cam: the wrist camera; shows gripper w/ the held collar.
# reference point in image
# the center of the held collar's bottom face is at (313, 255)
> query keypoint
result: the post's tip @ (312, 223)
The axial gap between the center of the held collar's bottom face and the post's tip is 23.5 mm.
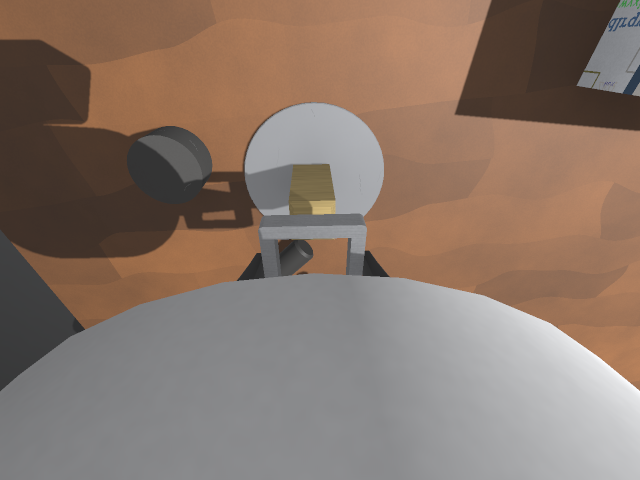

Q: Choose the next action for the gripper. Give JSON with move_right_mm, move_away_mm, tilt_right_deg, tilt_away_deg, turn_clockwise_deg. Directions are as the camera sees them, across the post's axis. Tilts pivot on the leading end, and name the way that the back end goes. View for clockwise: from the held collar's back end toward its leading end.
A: {"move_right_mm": 0.0, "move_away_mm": 0.2, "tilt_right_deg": 0, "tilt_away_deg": 0, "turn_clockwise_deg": 0}
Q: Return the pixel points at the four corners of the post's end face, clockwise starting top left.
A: (293, 207), (331, 206), (330, 238), (295, 238)
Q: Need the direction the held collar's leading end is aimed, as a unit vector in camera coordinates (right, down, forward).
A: [-0.03, -0.56, 0.83]
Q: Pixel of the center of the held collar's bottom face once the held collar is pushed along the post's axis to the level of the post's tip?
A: (312, 223)
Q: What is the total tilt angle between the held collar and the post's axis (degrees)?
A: 0°
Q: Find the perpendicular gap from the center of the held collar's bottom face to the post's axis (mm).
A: 0.2 mm
